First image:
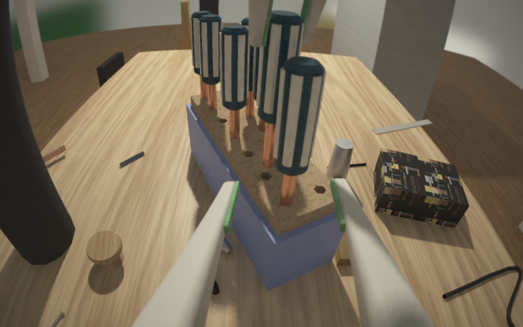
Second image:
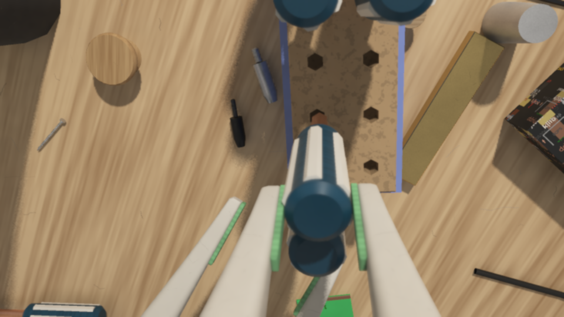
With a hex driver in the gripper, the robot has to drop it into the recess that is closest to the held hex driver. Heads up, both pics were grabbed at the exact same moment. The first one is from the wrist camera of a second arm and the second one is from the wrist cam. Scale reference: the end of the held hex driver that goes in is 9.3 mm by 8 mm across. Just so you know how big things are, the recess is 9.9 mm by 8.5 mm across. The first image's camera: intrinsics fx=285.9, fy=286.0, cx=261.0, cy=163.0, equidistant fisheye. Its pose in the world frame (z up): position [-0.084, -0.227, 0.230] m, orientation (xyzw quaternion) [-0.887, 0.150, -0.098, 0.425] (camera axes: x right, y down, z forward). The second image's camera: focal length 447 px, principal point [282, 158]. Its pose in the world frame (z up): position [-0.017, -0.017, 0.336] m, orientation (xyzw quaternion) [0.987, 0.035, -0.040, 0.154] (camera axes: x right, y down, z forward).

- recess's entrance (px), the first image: [265, 175]
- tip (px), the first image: [267, 165]
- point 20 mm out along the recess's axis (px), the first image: [267, 155]
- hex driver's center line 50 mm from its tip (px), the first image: [274, 108]
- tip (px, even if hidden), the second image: [319, 120]
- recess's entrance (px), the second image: [317, 117]
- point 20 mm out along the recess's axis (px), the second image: [316, 125]
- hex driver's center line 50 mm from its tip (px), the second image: [319, 150]
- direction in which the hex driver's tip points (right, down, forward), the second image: [0.08, -0.35, 0.93]
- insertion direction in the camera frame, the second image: [0.09, -0.30, 0.95]
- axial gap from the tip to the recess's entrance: 10 mm
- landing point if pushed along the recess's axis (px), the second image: [319, 116]
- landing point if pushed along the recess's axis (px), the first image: [267, 175]
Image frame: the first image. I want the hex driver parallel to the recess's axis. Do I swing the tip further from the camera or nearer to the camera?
nearer
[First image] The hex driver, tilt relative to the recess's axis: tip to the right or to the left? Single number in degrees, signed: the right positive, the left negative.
-2
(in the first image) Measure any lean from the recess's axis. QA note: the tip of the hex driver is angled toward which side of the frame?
Left
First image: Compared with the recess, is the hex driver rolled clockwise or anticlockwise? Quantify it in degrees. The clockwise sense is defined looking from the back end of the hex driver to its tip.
0°
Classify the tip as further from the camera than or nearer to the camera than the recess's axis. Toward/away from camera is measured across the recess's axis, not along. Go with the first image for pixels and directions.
further
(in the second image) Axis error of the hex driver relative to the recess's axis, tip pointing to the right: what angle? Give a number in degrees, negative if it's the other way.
0
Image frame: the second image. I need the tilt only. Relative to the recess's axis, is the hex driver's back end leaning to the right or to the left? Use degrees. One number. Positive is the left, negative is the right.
0
